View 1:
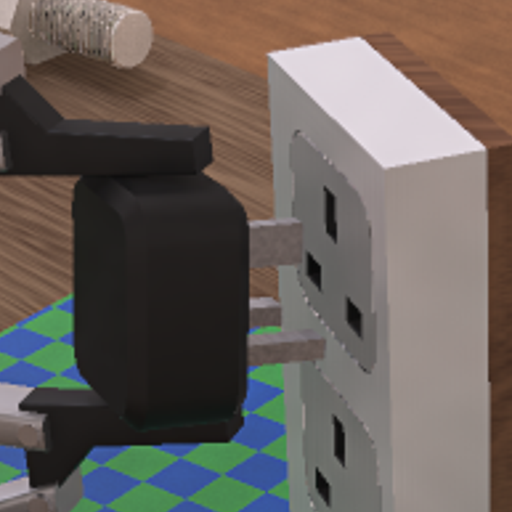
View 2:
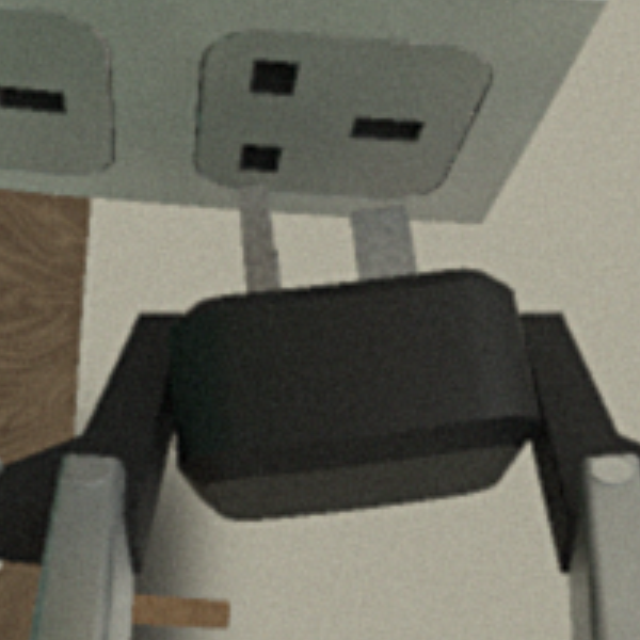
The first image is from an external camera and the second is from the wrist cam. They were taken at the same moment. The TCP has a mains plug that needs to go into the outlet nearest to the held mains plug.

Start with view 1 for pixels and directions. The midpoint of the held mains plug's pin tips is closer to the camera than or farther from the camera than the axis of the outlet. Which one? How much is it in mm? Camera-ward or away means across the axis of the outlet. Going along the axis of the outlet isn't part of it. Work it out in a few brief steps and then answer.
View 1: leading end at (299, 278), outlet at (331, 250)
View 2: leading end at (326, 218), outlet at (333, 126)
Let g be the gap along the axis, d the offset away from view 1's camera, and s the offset downward in view 1
s ≈ 4.1 mm
In view 1 it looks 7.0 mm out along the axis: 0.95 g + 0.31 d = 7.0
In view 2 it looks 13.3 mm out along the axis: 0.86 g - 0.48 d + 0.17 s = 13.3
Solving: g = 10.1 mm, d = -8.2 mm
Answer: closer, 8.2 mm
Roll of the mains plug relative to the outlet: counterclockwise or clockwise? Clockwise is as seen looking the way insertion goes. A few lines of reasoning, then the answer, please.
Across its leading end, its midline runs from (298, 337) to (300, 219)
Matched to the outlet, that would run from (295, 333) to (304, 222)
So it's rolled about 9° counterclockwise
Answer: counterclockwise
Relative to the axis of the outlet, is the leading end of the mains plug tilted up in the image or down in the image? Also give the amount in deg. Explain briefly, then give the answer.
Leading end at (299, 278)
30 mm back along its center line: (148, 292)
If it were straight, that would be at (147, 309)
The difference has a component of 16.4 px up in the image
At about 5.4 px/mm, that's 16.4 / 5.4 = 3.0 mm
Its rear end leans asin(3.0 / 30) = 6° that way, so its leading end points down in the image
Answer: down, 6°
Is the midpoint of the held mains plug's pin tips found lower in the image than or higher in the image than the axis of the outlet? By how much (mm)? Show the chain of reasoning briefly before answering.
Leading end at (299, 278), outlet at (331, 250)
Gap along the axis ≈ 10.0 mm
Pushed straight in, it lands at (349, 268)
Its miss has a component of 21.7 px down in the image
Scale that way ≈ 5.23 px/mm
Offset = 21.7 / 5.23 = 4.1 mm
Answer: lower, 4.1 mm
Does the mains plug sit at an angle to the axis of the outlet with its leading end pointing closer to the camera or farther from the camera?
farther
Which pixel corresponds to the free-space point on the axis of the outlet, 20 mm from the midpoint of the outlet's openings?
(233, 269)
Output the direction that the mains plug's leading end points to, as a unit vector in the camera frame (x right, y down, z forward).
[0.95, -0.08, 0.31]
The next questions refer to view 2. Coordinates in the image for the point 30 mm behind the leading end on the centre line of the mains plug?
(352, 421)
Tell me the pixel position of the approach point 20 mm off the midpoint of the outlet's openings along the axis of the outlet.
(334, 256)
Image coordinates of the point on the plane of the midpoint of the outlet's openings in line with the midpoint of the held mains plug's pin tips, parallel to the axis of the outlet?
(326, 157)
